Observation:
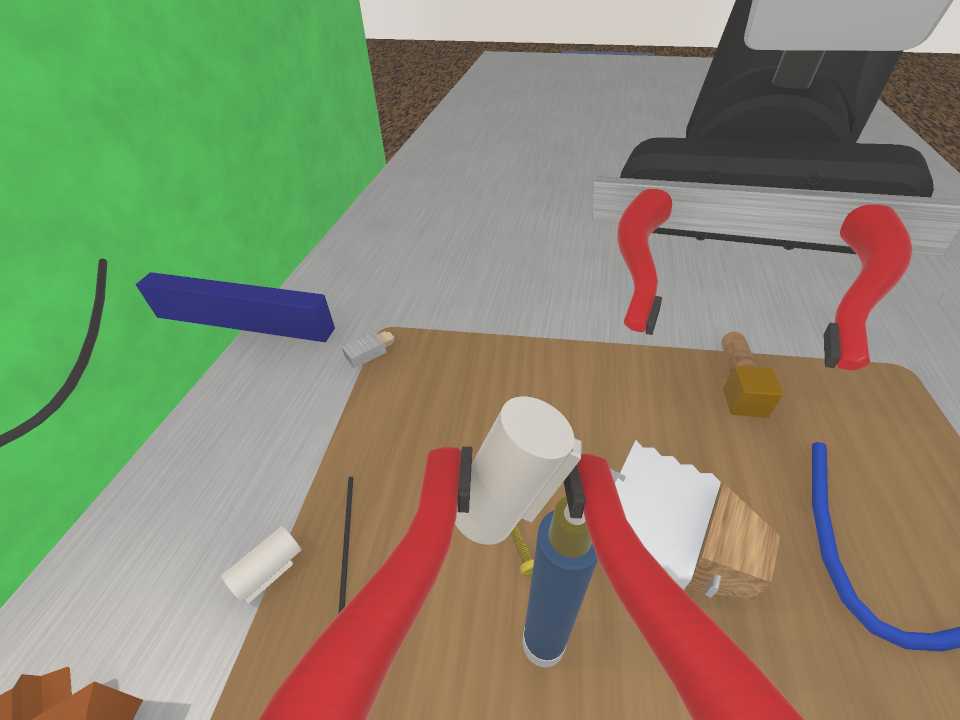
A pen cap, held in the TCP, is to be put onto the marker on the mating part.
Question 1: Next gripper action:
Swing the pen cap's back end 20° left and 9° towards the camera, pivoting on its lower end. Shift the pen cap 23 mm right and 10 mm away from the camera. Then slide it straight on.
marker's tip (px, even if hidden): [579, 497]
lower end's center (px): [481, 513]
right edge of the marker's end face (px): [587, 498]
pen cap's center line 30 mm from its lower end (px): [533, 433]
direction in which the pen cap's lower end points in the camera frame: [-0.33, 0.73, 0.60]
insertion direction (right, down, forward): [0.03, 0.71, 0.71]
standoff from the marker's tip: 3 mm
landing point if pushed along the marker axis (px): [482, 520]
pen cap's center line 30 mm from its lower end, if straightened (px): [478, 439]
